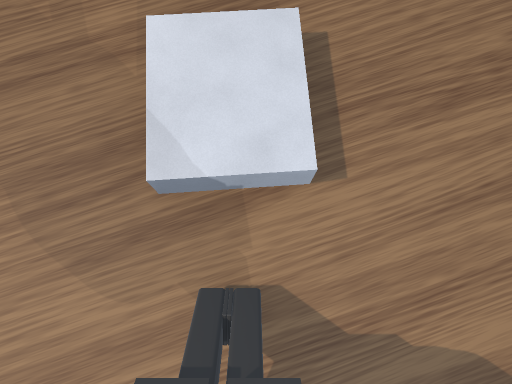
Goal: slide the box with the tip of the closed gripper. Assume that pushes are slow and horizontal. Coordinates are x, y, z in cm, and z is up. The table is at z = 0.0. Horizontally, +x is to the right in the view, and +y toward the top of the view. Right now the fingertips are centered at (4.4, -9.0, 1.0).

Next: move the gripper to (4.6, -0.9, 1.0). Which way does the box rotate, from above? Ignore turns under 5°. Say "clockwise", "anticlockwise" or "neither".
neither
